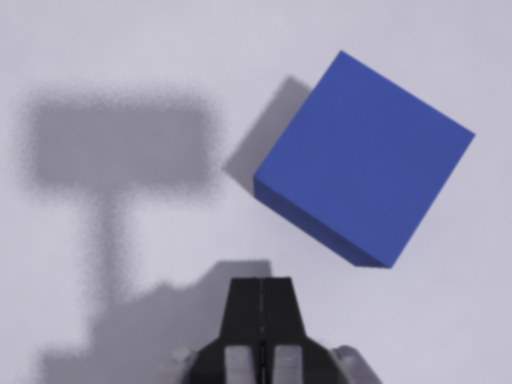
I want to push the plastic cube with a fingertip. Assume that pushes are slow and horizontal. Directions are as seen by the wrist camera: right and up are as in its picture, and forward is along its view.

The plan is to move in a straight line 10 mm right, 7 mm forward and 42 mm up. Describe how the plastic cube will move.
It slides, and turns clockwise by about 25° (seen from above).

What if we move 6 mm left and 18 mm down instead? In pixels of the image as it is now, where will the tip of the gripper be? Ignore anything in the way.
[245, 351]
